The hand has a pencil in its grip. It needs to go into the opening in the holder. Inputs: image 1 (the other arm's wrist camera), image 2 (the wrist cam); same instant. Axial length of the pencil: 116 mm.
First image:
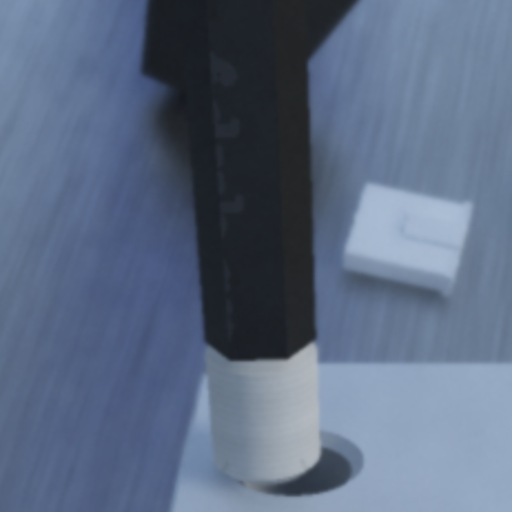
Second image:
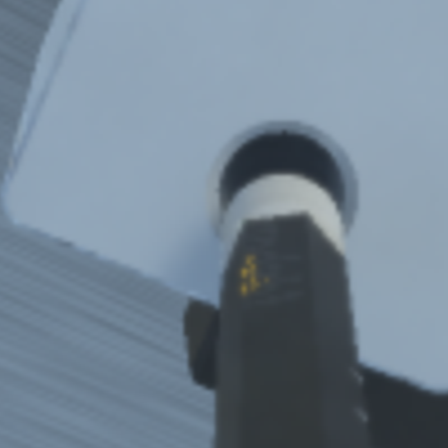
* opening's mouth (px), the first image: [296, 460]
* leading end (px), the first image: [267, 464]
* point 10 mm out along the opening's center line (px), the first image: [292, 356]
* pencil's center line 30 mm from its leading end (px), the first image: [248, 115]
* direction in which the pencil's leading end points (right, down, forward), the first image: [0.01, 0.87, 0.50]
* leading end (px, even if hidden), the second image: [282, 230]
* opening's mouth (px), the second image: [282, 195]
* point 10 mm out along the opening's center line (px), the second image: [286, 227]
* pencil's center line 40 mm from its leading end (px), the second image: [288, 383]
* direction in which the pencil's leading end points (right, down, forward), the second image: [-0.05, -0.21, 0.98]
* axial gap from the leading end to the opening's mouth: 0.2 mm
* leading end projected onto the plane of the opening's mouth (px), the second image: [281, 229]
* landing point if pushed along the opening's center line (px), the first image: [267, 466]
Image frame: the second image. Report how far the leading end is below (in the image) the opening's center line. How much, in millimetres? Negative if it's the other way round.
2.7
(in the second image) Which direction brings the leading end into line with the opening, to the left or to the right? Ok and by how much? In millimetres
0.0 mm
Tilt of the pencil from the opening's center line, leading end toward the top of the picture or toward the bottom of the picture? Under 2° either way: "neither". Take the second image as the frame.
neither
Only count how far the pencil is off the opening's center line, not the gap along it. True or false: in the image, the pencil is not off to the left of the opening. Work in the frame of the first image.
False
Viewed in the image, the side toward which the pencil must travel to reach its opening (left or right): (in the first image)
Right
